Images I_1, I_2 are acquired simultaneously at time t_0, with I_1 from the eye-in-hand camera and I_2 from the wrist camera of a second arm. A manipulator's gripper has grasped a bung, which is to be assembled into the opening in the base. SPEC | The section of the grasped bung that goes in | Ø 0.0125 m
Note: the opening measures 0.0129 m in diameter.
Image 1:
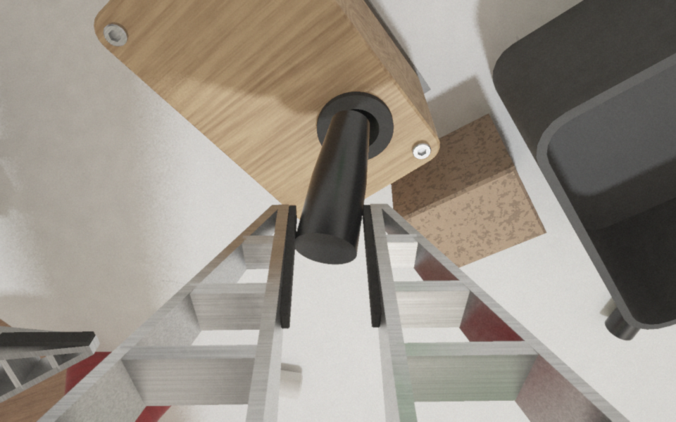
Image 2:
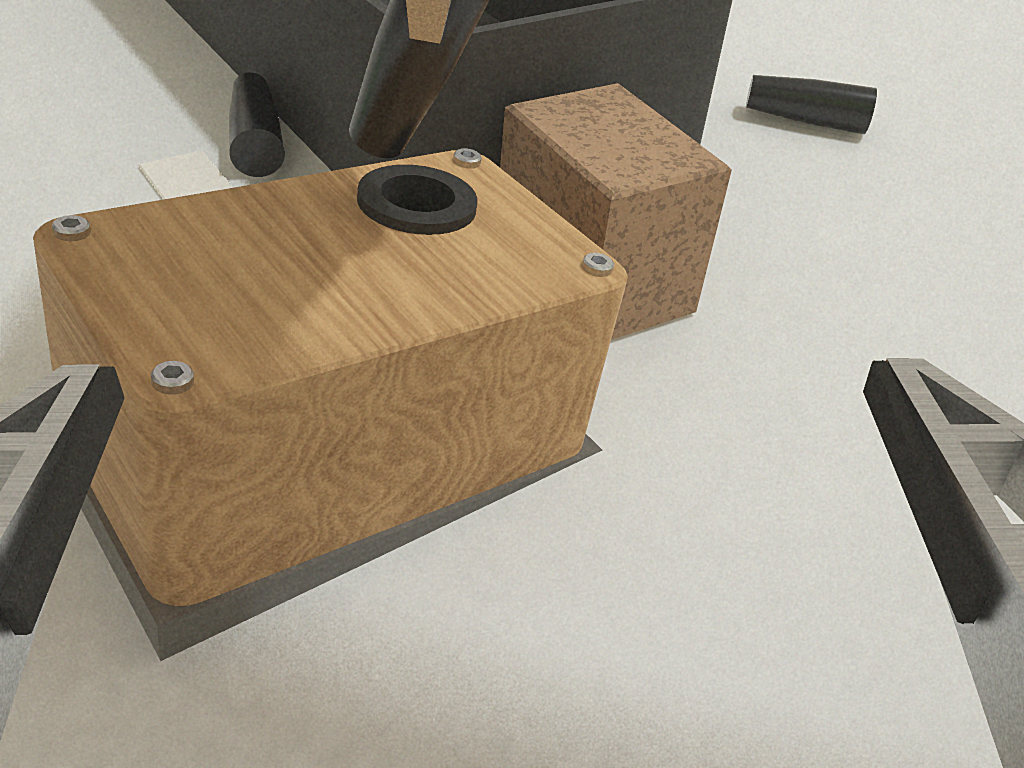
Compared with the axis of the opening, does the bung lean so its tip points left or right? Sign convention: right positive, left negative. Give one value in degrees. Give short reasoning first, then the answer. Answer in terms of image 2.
Tip at (376, 138)
10 mm back along its center line: (397, 91)
If it were straight, that would be at (381, 80)
The difference has a component of 17.5 px right
At about 6.39 px/mm, that's 17.5 / 6.39 = 2.7 mm
Its rear end leans asin(2.7 / 10) = 16° that way, so its tip points left
Answer: -16

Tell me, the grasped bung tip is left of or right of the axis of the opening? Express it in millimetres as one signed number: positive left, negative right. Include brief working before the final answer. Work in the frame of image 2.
Tip at (376, 138), opening at (418, 192)
Gap along the axis ≈ 9.7 mm
Pushed straight in, it lands at (371, 190)
Its miss has a component of 46.3 px left
Scale that way ≈ 5.89 px/mm
Offset = 46.3 / 5.89 = 7.9 mm
Answer: +7.9

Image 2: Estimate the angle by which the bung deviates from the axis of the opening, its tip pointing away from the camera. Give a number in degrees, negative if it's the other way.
+12

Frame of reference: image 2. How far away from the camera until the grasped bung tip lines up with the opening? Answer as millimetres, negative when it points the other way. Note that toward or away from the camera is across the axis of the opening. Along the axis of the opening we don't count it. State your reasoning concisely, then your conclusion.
Image 2: tip at (376, 138), opening at (418, 192)
Image 1: tip at (350, 124), opening at (355, 130)
Let g be the gap along the axis, d the offset away from image 2's camera, and s the offset to the right in image 2
s ≈ -7.9 mm
In image 2 it looks 7.9 mm out along the axis: 0.88 g + 0.47 d + 0.01 s = 7.9
In image 1 it looks -1.0 mm across the axis (right is positive): 1.0 d - 0.02 s = -1.0
Solving: g = 9.7 mm, d = -1.2 mm
Answer: +1.2
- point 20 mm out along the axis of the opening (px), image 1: (359, 175)
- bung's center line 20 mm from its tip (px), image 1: (336, 191)
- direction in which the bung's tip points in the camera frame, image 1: [0.16, -0.84, 0.52]
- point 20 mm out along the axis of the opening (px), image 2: (431, 82)
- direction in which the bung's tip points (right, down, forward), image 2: [-0.43, 0.58, 0.70]
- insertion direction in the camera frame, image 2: [-0.16, 0.77, 0.61]
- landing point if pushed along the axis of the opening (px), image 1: (349, 104)
